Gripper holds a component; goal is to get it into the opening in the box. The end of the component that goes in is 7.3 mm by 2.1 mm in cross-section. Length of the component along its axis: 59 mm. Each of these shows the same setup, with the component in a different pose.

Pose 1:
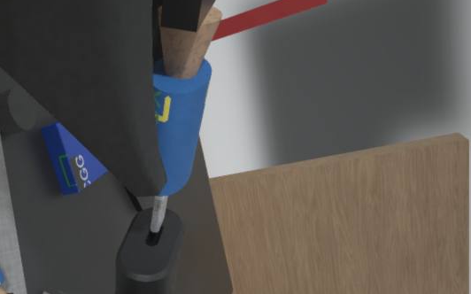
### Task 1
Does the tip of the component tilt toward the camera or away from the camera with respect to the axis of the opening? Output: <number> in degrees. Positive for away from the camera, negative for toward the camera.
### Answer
-1
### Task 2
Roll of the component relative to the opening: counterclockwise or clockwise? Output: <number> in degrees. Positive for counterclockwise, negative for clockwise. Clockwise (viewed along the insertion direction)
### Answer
0
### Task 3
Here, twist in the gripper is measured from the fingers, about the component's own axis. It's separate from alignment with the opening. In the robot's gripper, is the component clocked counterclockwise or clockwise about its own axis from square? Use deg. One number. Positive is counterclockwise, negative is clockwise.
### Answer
0
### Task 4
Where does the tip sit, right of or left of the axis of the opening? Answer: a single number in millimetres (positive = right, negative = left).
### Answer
0.5
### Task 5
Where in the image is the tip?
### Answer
(157, 223)
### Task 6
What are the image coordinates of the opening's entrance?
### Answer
(154, 233)
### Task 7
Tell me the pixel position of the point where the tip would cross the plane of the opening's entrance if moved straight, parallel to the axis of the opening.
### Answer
(156, 228)
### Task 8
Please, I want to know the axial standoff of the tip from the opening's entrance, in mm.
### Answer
1.7 mm

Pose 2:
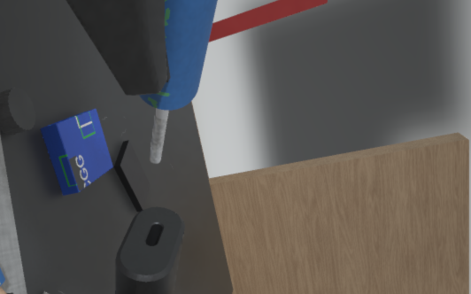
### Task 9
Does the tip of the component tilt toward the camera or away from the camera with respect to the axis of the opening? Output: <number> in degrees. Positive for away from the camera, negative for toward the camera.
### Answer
5
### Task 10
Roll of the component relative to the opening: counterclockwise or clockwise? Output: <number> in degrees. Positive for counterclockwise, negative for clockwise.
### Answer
13
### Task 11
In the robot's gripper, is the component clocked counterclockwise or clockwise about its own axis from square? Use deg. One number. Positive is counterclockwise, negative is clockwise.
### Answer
13
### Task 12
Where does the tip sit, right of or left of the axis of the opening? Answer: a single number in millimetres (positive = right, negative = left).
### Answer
-1.4
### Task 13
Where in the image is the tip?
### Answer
(155, 152)
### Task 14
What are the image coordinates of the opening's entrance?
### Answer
(154, 233)
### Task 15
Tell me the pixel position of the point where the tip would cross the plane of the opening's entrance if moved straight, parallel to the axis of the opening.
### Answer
(147, 243)
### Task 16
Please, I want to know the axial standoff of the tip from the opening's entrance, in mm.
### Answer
25.5 mm

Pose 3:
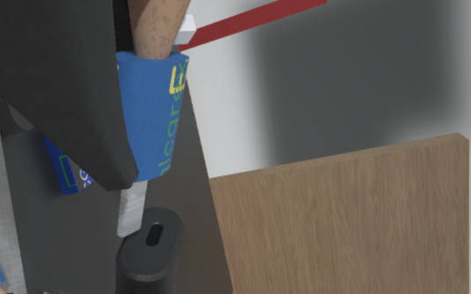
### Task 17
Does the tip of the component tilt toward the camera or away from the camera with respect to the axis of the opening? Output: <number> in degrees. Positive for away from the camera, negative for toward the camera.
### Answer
-13
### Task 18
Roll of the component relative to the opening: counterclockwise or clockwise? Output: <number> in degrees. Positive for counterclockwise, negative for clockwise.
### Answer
-25
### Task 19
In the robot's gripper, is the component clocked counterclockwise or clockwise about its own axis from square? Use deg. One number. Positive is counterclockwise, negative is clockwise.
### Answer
-27
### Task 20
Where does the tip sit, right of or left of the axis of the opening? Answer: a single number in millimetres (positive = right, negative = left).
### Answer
-6.0
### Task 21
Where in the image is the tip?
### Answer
(128, 231)
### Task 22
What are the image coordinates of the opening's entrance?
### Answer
(154, 233)
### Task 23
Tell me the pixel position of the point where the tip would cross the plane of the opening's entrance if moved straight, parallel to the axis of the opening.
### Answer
(128, 245)
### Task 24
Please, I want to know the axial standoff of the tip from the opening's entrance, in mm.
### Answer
4.6 mm

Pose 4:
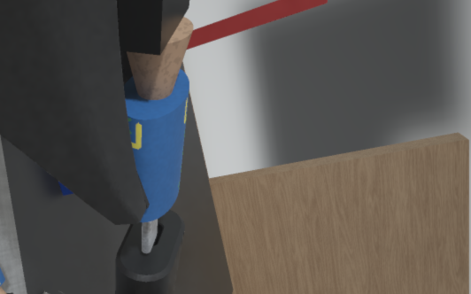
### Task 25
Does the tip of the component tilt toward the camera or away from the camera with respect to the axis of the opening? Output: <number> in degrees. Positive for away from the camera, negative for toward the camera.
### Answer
2
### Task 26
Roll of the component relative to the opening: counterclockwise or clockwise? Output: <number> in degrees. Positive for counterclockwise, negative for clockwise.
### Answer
0
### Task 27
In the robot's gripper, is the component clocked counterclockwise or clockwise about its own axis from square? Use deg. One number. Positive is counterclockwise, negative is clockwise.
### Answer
0
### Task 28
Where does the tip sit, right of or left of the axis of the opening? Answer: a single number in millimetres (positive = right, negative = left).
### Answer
-1.0
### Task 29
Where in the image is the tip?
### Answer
(149, 242)
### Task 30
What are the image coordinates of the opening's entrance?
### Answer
(154, 233)
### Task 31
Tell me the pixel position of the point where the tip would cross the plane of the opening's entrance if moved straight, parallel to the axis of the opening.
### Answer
(148, 250)
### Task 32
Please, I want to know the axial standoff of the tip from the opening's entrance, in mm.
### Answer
2.5 mm

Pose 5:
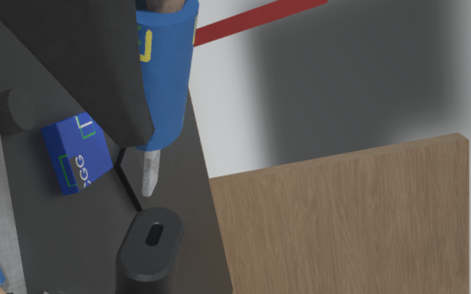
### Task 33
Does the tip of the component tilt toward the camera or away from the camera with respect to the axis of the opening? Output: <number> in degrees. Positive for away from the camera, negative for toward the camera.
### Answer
0
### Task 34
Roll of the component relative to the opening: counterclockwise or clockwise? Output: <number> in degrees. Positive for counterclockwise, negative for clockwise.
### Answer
0
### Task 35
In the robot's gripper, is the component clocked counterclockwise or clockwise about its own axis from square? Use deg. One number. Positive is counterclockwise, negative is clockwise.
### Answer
0
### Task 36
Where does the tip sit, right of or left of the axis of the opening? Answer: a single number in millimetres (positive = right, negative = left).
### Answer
-2.0
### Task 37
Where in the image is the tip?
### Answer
(149, 187)
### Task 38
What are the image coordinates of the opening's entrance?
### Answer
(154, 233)
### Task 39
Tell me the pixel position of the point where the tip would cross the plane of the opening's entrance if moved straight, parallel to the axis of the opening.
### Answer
(146, 226)
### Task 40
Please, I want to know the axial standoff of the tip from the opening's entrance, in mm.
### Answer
12.3 mm

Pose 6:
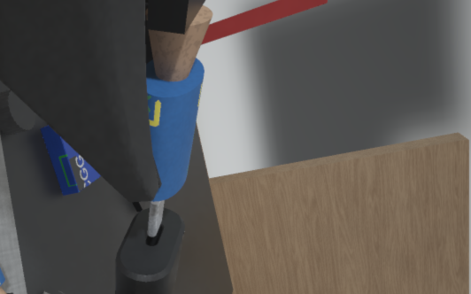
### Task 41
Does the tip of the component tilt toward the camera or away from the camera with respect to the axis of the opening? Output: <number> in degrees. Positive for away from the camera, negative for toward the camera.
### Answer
0
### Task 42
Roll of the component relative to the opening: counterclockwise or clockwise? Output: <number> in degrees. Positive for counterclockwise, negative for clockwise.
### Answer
0
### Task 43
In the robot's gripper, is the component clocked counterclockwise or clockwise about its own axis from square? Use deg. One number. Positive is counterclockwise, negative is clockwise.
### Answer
0
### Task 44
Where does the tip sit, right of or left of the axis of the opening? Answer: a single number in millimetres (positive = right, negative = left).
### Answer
-0.1
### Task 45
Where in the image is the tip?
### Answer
(154, 227)
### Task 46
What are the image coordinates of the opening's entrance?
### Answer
(154, 233)
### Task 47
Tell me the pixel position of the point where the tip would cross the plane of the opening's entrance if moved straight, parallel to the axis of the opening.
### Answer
(153, 234)
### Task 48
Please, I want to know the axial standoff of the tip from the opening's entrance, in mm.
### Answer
2.5 mm
